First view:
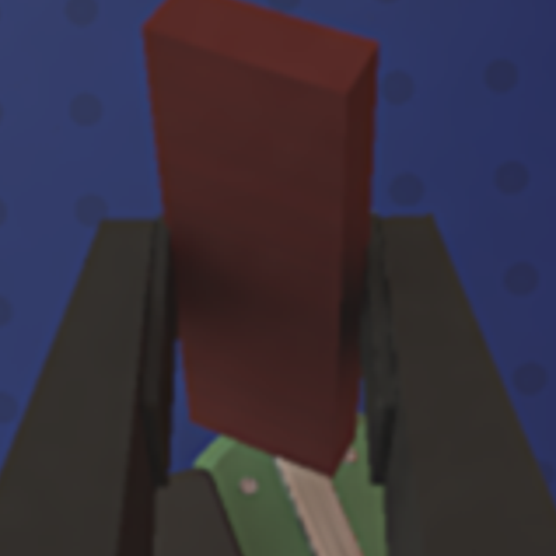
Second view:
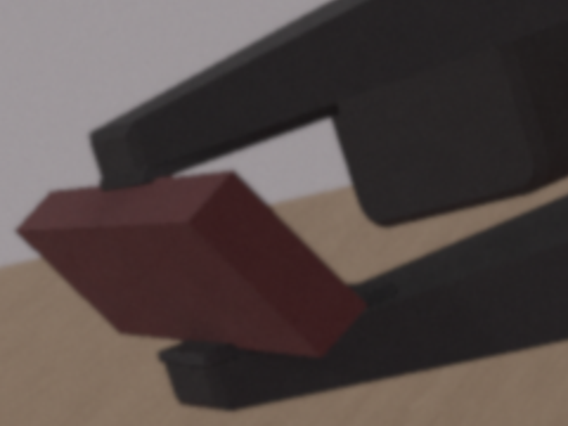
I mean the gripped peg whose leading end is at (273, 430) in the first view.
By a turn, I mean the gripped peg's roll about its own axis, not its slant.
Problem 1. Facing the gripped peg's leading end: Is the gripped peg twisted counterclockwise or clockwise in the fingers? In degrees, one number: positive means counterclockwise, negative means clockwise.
+27
